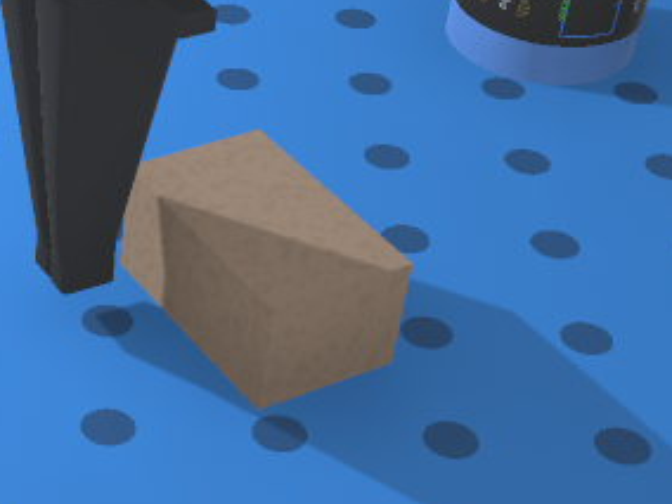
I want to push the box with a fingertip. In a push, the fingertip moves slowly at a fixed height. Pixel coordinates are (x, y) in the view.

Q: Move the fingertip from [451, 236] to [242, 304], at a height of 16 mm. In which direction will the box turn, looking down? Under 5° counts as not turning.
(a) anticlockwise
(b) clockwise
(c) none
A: b
